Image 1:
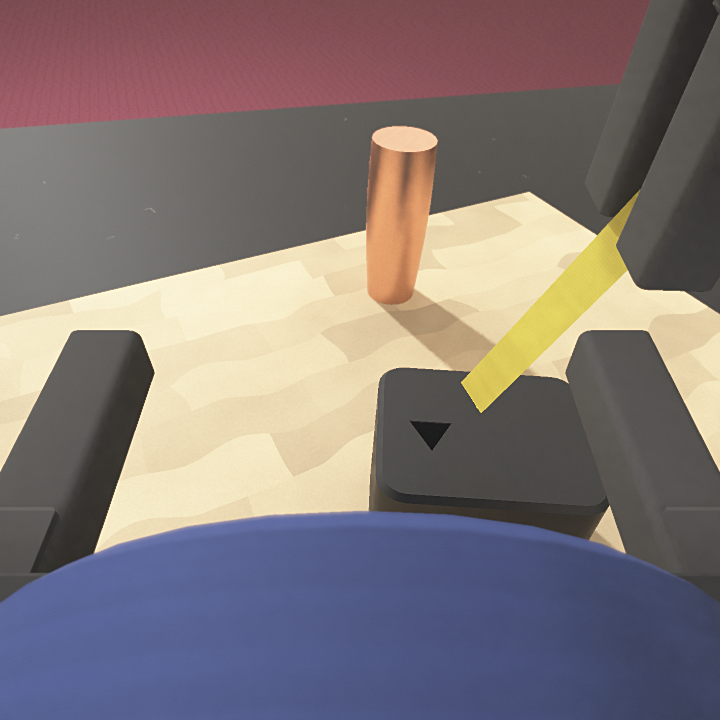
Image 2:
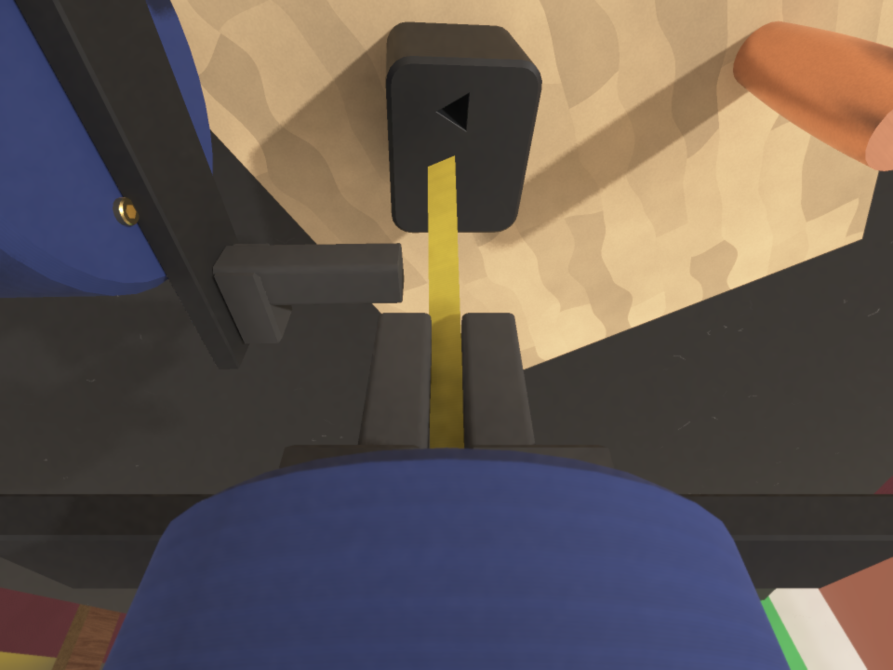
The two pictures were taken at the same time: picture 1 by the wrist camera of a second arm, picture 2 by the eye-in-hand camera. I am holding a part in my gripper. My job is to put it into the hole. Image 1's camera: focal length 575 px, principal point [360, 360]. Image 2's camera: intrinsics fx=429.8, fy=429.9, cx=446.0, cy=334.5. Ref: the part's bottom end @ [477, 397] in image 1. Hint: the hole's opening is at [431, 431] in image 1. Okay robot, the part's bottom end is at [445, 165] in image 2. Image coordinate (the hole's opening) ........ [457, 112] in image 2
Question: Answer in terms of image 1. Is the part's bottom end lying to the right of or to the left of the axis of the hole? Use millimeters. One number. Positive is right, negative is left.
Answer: +8.2

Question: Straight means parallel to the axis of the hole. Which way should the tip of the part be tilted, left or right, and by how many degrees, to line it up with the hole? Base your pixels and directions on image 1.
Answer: Right, 24 degrees

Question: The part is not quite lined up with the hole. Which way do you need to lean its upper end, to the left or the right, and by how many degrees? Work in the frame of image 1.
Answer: To the left, 24°

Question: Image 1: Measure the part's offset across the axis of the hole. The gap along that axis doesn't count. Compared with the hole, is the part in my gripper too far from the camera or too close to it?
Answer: It's too close to the camera.
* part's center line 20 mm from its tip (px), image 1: [537, 336]
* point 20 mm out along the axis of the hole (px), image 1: [443, 370]
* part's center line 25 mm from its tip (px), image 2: [447, 248]
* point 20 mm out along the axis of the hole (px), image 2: [466, 141]
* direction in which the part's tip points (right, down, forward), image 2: [-0.02, -0.94, 0.35]
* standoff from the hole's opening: 17.2 mm
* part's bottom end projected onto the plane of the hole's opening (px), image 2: [440, 139]
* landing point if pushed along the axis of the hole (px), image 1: [463, 448]

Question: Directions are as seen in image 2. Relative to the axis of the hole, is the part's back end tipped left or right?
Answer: left

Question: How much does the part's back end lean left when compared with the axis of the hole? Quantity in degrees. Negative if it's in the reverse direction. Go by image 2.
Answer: +9

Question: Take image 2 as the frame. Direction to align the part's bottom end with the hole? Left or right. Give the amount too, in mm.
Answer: 6.5 mm right

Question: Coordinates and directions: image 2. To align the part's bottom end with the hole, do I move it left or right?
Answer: right
